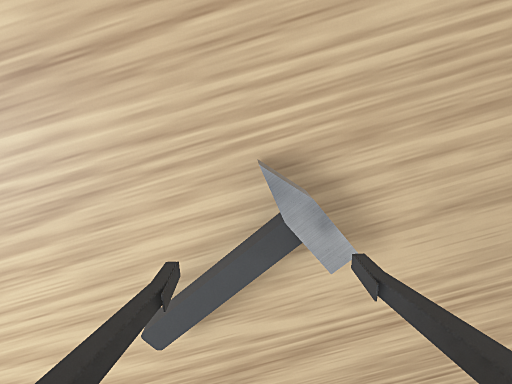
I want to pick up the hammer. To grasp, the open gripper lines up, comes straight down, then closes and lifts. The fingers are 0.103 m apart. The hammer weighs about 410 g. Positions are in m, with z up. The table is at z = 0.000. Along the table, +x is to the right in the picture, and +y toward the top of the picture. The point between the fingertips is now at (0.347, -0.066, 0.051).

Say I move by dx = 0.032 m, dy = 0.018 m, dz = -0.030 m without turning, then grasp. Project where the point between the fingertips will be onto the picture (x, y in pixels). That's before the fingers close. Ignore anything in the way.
(308, 216)

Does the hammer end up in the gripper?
Yes
